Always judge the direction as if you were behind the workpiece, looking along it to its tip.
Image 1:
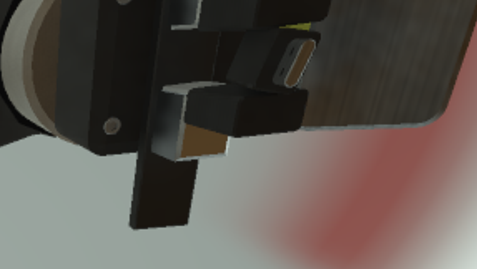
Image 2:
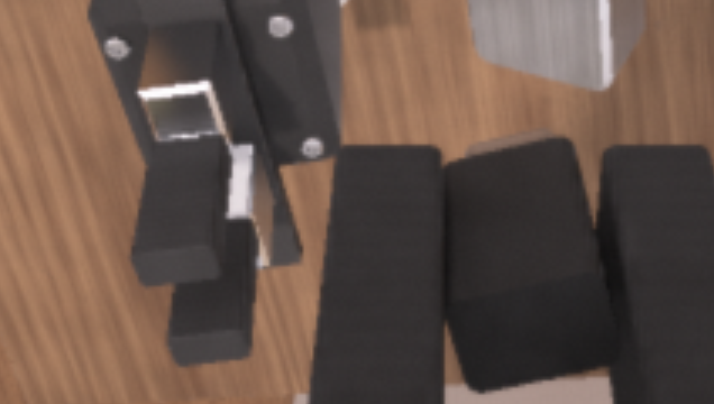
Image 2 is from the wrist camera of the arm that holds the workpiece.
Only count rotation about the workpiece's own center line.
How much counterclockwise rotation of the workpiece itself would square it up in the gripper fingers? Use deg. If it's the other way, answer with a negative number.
-15
